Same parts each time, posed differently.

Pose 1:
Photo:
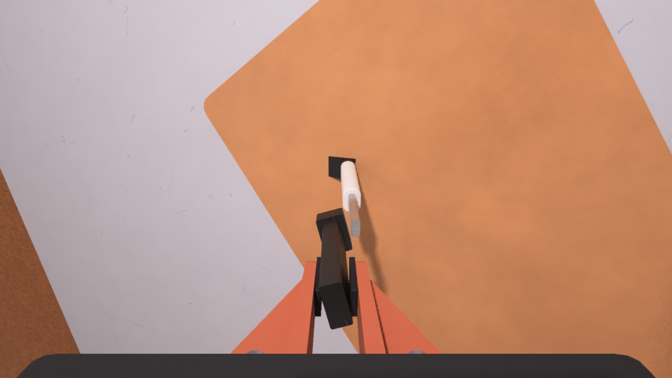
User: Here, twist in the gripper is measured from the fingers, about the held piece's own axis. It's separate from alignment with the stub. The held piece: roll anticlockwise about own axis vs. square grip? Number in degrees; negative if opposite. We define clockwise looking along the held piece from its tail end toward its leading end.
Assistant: 15
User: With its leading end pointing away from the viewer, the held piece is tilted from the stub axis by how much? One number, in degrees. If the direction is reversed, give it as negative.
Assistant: 8
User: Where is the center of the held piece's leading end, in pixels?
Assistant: [334, 227]
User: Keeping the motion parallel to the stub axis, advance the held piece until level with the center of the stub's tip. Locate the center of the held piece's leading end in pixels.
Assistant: [334, 223]
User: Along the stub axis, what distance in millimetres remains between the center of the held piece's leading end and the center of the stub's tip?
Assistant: 5 mm

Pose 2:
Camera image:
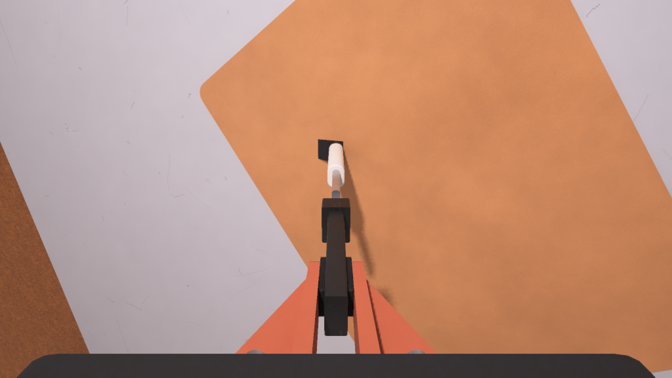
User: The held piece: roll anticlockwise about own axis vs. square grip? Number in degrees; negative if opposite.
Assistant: 0
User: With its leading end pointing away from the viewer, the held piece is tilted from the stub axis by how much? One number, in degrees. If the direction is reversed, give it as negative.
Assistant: 0
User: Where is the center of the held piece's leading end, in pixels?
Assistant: [336, 215]
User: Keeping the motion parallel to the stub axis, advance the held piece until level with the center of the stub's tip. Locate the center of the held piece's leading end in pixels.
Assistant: [336, 198]
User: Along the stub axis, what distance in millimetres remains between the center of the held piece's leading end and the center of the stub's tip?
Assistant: 22 mm

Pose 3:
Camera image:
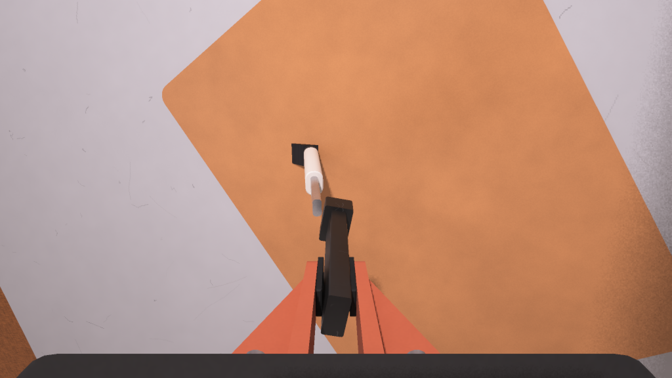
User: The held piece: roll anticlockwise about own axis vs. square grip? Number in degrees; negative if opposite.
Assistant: -10
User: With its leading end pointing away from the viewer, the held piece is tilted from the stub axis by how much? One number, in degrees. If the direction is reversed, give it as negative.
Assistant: 1
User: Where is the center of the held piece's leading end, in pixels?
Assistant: [336, 215]
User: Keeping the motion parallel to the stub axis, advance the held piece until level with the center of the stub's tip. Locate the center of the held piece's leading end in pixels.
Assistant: [333, 205]
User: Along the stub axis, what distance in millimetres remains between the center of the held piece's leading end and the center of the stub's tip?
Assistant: 12 mm

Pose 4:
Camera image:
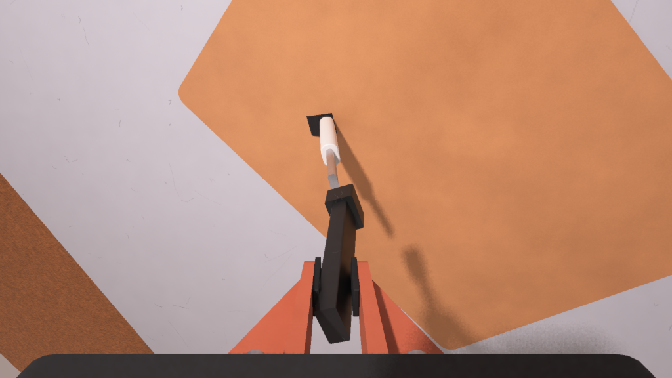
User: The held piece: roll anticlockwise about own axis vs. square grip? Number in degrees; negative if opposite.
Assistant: 19
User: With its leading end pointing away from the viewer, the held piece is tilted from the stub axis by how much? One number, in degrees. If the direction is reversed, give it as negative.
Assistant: 0
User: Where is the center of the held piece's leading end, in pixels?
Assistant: [345, 202]
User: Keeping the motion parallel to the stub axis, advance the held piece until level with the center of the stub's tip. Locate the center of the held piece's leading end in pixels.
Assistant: [342, 180]
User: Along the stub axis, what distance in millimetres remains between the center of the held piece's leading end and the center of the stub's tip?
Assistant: 24 mm

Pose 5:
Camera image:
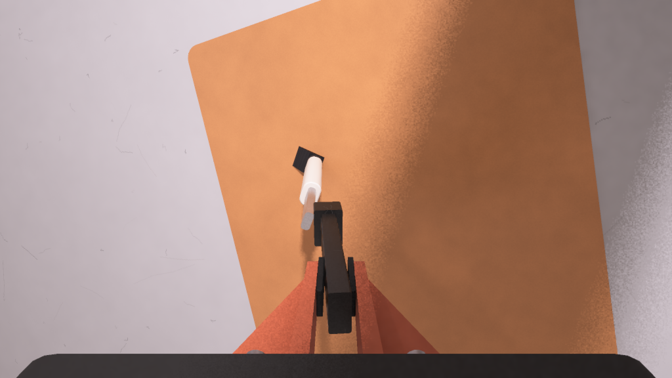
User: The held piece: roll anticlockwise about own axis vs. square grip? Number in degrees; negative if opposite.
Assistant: 0
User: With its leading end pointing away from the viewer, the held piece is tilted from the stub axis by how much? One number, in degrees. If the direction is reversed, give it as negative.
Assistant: 2
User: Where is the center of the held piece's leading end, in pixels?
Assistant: [327, 218]
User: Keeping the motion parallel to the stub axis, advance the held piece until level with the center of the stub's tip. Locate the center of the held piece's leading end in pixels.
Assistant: [327, 218]
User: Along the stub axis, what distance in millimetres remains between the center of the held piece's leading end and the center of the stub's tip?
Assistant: 1 mm
